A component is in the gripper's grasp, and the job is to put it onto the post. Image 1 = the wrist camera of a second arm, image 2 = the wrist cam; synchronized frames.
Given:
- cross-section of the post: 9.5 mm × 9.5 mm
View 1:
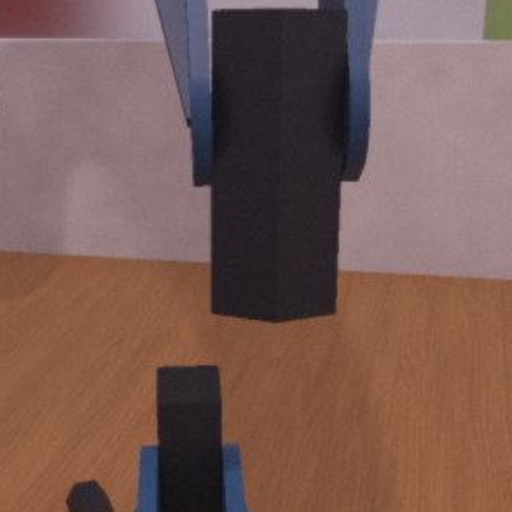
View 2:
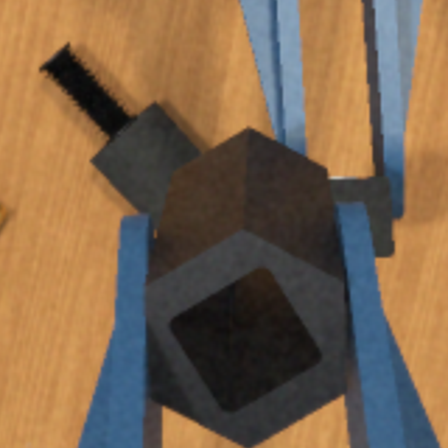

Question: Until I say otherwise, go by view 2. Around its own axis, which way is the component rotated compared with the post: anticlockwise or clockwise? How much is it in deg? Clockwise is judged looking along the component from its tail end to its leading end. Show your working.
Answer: Across its leading end, its midline runs from (180, 255) to (322, 170)
Matched to the post, that would run from (167, 217) to (334, 208)
So it's rolled about 28° anticlockwise
So: 28 degrees anticlockwise
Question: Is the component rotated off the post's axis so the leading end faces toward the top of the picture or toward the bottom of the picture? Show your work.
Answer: Leading end at (251, 212)
30 mm back along its center line: (247, 304)
If it were straight, that would be at (249, 210)
The difference has a component of 94.1 px toward the bottom of the picture
At about 11.2 px/mm, that's 94.1 / 11.2 = 8.4 mm
Its tail end leans asin(8.4 / 30) = 16° that way, so its leading end points toward the top of the picture
So: up
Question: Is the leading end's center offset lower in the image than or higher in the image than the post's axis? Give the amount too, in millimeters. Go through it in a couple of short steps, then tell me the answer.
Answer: Leading end at (251, 212), post at (352, 218)
Gap along the axis ≈ 13.8 mm
Pushed straight on, it lands at (252, 213)
Its miss has a component of 4.6 px toward the top of the picture
Scale that way ≈ 8.53 px/mm
Offset = 4.6 / 8.53 = 0.5 mm
So: 0.5 mm higher
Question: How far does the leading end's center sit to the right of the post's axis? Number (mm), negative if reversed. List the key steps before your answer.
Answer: Leading end at (251, 212), post at (352, 218)
Gap along the axis ≈ 13.8 mm
Pushed straight on, it lands at (252, 213)
Its miss has a component of 100.4 px to the left
Scale that way ≈ 8.45 px/mm
Offset = 100.4 / 8.45 = 11.9 mm
So: -11.9
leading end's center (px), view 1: (271, 305)
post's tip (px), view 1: (188, 383)
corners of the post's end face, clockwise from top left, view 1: (156, 366), (218, 365), (221, 401), (155, 403)
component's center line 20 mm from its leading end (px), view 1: (274, 161)
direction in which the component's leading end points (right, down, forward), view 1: [0.00, 0.96, 0.26]
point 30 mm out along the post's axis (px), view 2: (369, 217)
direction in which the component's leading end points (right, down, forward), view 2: [-0.01, -0.14, 0.99]
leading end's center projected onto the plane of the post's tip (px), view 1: (268, 386)
